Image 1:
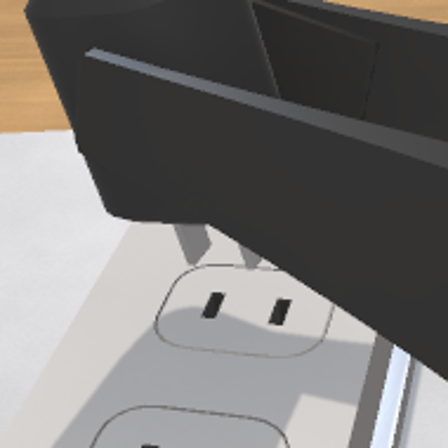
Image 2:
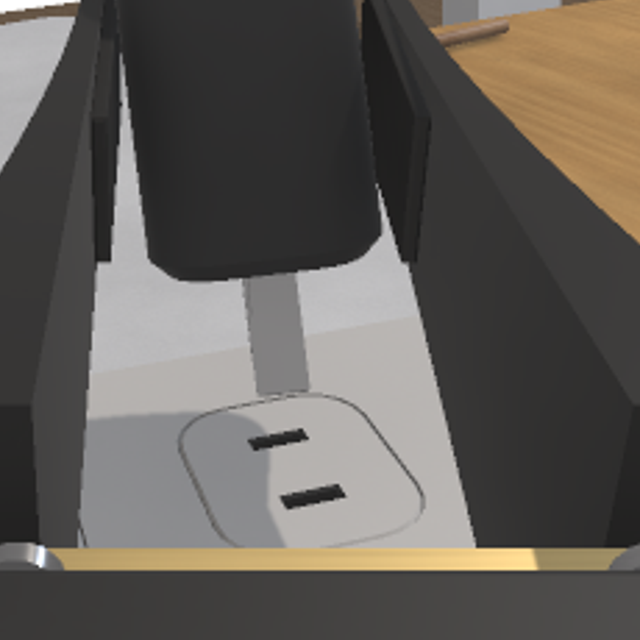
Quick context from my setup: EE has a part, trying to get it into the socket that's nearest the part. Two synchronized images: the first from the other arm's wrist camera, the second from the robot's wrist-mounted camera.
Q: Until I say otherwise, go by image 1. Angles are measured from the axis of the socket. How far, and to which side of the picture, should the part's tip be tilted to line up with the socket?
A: 12° to the left
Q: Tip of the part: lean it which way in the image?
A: Left
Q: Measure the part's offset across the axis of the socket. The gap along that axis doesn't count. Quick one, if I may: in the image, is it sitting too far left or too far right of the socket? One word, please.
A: left
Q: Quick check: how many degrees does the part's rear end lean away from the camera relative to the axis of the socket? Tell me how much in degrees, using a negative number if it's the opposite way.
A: +3
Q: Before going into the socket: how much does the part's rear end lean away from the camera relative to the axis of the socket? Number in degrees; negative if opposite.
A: +3
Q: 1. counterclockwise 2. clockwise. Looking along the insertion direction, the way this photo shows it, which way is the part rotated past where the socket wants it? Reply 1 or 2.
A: 2
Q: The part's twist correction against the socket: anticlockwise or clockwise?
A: The twist correction is anticlockwise.
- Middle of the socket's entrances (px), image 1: (246, 308)
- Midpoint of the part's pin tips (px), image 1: (229, 258)
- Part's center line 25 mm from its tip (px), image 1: (186, 140)
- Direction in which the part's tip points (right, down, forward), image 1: [0.27, 0.84, 0.46]
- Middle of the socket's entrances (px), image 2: (294, 467)
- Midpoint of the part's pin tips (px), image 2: (280, 375)
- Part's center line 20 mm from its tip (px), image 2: (260, 216)
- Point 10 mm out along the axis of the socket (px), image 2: (291, 394)
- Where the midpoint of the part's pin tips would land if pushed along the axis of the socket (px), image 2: (283, 458)
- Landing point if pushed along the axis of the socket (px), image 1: (234, 309)
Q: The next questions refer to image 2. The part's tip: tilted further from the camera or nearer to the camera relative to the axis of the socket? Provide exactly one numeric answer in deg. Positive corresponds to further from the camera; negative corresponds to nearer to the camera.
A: -11
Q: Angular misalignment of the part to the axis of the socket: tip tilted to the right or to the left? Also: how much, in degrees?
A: Right, 5°
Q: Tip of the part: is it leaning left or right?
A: Right.
